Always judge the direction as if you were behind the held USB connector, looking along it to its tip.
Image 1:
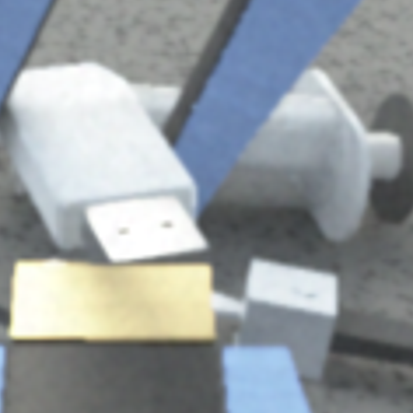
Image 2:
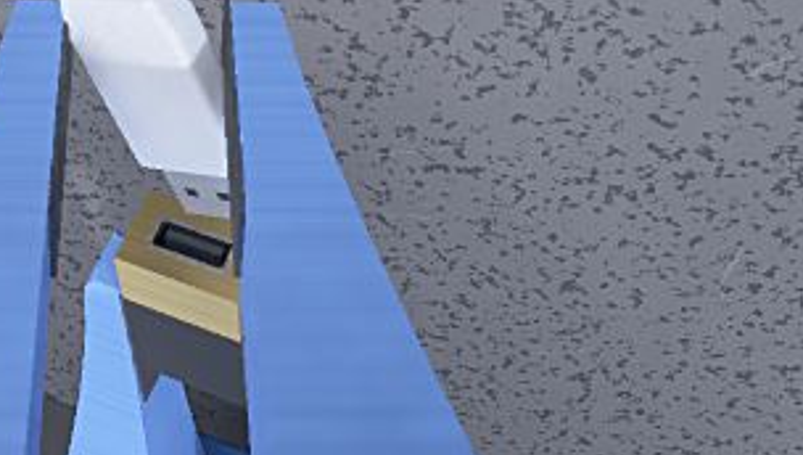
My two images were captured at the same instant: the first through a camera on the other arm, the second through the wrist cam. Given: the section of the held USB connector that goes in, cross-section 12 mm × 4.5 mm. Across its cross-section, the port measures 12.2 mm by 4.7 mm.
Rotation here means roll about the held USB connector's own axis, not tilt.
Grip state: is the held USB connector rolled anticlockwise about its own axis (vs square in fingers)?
No
